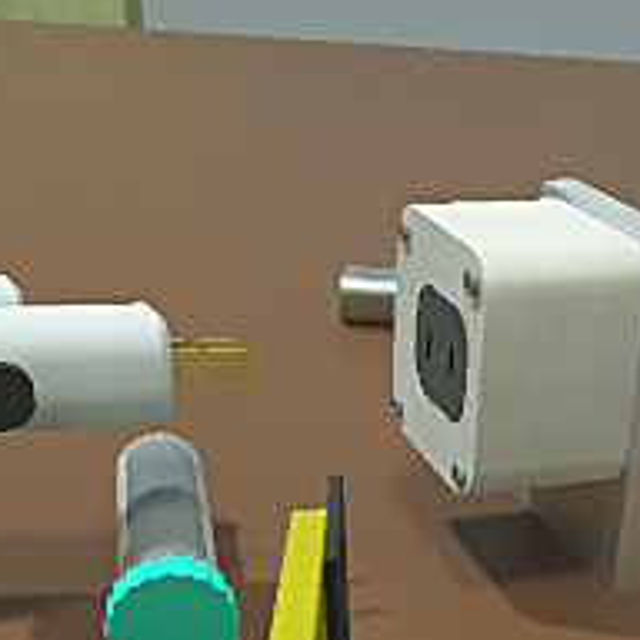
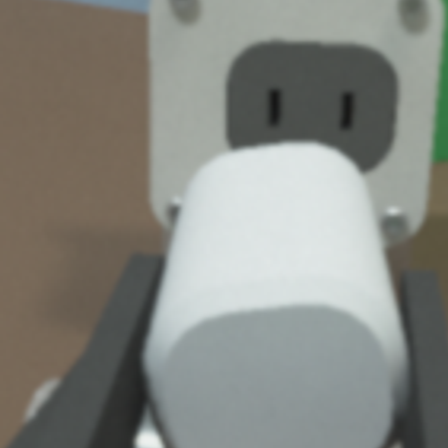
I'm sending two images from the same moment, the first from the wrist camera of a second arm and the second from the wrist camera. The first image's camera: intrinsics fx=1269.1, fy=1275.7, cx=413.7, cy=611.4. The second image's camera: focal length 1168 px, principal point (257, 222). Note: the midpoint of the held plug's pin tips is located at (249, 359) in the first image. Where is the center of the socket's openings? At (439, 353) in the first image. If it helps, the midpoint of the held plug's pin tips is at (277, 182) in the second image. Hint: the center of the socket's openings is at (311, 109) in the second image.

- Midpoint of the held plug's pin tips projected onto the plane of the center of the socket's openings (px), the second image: (284, 107)
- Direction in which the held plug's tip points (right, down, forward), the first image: [0.93, -0.11, 0.36]
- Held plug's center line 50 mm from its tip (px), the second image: (277, 326)
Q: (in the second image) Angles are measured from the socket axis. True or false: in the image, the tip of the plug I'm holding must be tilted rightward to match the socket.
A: True
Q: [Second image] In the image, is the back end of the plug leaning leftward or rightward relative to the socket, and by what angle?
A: Rightward, 2°
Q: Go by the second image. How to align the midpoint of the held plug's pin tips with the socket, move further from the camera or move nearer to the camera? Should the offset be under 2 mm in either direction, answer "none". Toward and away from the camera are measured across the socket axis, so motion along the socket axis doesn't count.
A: none
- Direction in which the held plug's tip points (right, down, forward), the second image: [0.02, -0.33, 0.94]
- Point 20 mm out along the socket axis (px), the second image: (310, 145)
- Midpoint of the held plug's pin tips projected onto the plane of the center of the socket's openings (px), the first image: (432, 345)
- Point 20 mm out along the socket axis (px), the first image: (346, 360)
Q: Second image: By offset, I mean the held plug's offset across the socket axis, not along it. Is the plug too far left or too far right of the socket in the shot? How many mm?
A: Left, 5 mm
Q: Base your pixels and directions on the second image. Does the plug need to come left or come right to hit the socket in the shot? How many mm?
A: Right, 5 mm
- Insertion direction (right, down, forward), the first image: [0.94, -0.14, 0.31]
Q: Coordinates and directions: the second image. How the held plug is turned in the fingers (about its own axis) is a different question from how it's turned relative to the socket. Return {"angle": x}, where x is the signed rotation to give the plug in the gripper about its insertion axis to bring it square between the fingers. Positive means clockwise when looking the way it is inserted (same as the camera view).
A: {"angle": 10}
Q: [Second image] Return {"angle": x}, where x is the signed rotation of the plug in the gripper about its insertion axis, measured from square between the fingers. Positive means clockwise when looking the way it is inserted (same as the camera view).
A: {"angle": -10}
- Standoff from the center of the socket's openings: 39 mm
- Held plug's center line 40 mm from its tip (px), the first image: (42, 367)
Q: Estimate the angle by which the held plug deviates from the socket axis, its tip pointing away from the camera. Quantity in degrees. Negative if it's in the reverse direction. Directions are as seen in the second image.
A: 3
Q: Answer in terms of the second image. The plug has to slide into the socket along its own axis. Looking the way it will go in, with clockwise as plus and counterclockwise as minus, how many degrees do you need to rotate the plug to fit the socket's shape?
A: +10°
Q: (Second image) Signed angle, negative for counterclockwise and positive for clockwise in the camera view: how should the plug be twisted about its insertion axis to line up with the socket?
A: 10°
